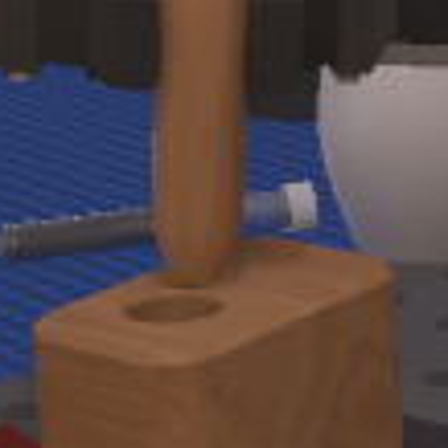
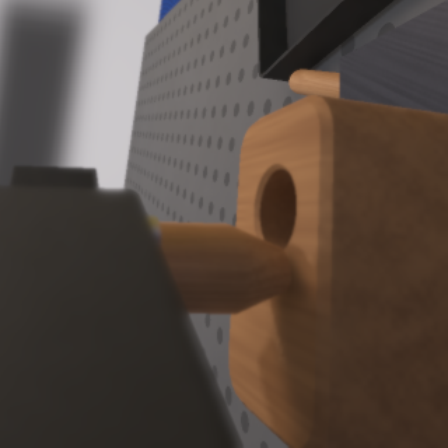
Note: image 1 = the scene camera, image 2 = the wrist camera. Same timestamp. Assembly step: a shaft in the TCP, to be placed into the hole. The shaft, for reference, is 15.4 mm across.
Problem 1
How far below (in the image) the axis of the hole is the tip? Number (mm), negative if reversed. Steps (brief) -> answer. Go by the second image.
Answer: Tip at (280, 269), hole at (273, 208)
Gap along the axis ≈ 0.6 mm
Pushed straight in, it lands at (284, 269)
Its miss has a component of 58.7 px down in the image
Scale that way ≈ 5.49 px/mm
Offset = 58.7 / 5.49 = 10.7 mm
Final answer: 10.7
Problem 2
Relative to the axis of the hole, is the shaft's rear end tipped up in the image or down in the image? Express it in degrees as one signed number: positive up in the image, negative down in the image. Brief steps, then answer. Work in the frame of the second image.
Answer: Tip at (280, 269)
10 mm back along its center line: (224, 267)
If it were straight, that would be at (225, 260)
The difference has a component of 6.8 px down in the image
At about 5.79 px/mm, that's 6.8 / 5.79 = 1.2 mm
Its rear end leans asin(1.2 / 10) = 7° that way, so its tip points up in the image
Final answer: -7
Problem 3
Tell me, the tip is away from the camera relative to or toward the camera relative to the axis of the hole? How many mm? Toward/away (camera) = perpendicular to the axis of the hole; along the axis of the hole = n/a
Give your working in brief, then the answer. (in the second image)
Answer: The second image: tip at (280, 269), hole at (273, 208)
The first image: tip at (195, 279), hole at (173, 305)
Let g be the gap along the axis, d the offset away from the second image's camera, and s the offset downward in the second image
s ≈ 10.7 mm
In the second image it looks -2.0 mm out along the axis: 0.91 g + 0.42 d - 0.02 s = -2.0
In the first image it looks 4.0 mm across the axis (right is positive): 0.69 d + 0.72 s = 4.0
Solving: g = 0.5 mm, d = -5.4 mm
Final answer: Toward, 5.4 mm
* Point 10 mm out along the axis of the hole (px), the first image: (169, 247)
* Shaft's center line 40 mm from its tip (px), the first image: (201, 44)
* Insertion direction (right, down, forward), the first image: [0.07, 0.98, 0.20]
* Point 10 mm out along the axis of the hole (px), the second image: (222, 201)
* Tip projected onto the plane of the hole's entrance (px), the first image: (195, 282)
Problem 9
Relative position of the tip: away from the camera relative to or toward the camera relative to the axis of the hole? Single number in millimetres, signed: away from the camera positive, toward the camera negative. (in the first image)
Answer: 11.3
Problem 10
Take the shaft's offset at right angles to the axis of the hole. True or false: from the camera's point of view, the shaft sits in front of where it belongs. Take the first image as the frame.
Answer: False
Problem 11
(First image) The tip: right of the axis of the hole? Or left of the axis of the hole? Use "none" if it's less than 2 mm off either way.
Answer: Right
